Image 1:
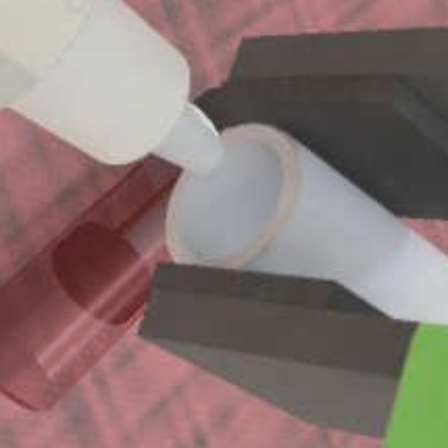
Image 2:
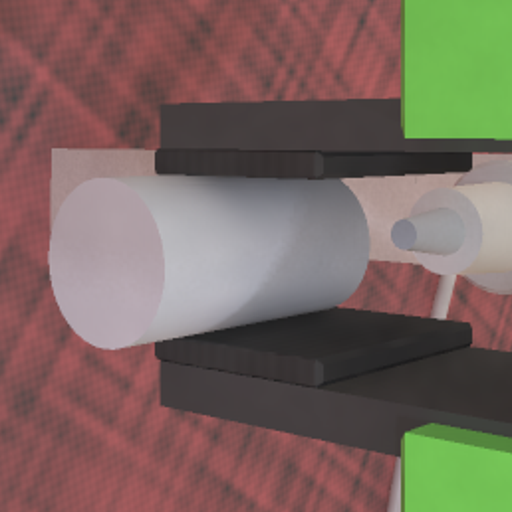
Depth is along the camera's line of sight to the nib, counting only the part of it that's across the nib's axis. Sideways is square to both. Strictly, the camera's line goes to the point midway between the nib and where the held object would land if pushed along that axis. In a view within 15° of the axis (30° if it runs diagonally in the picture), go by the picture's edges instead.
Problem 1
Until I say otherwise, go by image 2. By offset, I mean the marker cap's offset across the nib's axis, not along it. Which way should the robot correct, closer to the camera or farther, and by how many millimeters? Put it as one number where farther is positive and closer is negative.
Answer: -5.1 mm

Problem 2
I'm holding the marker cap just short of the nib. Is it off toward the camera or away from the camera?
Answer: It's off away from the camera.

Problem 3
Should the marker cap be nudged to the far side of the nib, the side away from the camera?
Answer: No
